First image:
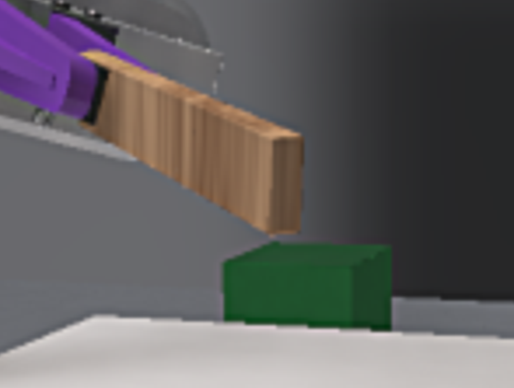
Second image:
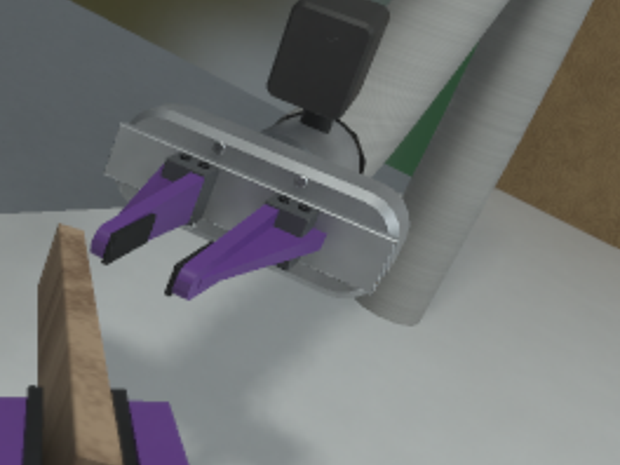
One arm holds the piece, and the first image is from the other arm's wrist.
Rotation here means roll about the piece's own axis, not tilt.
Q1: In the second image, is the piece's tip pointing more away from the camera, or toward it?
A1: Away
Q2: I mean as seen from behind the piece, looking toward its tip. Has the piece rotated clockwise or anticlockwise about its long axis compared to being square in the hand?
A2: Clockwise
